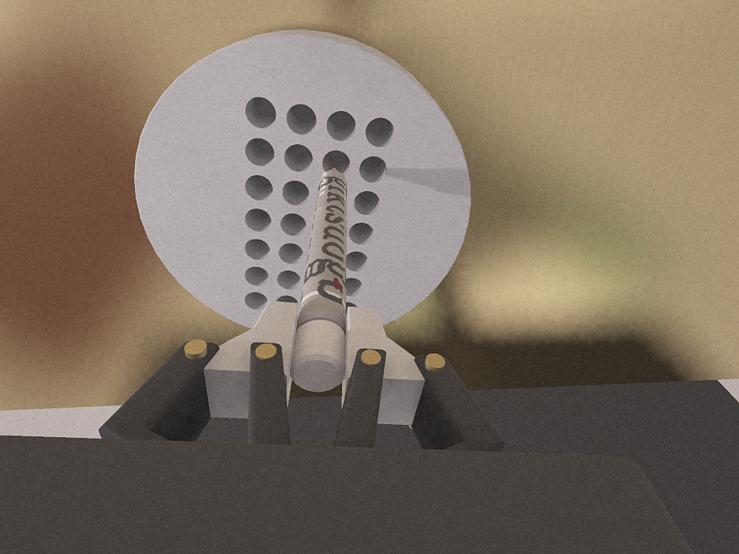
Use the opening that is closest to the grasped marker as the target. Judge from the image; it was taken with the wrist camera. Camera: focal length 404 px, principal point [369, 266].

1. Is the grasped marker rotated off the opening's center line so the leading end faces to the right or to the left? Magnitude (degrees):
0 degrees

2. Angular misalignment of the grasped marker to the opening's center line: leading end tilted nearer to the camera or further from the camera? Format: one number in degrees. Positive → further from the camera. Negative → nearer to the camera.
0

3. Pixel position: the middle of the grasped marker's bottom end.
[334, 169]

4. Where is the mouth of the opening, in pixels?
[336, 164]

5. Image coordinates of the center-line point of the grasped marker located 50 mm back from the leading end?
[330, 211]

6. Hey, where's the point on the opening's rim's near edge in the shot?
[337, 150]

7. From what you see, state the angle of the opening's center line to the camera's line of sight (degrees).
20 degrees

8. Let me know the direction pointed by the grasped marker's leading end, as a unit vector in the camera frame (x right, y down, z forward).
[-0.04, -0.56, 0.83]

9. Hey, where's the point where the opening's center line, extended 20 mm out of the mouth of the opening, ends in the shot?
[335, 177]

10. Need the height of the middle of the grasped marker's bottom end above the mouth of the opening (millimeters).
7.6 mm

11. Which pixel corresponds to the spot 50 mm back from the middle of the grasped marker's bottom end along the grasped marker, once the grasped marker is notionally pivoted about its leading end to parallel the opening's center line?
[331, 211]

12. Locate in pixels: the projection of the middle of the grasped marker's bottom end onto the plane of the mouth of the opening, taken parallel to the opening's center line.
[334, 164]
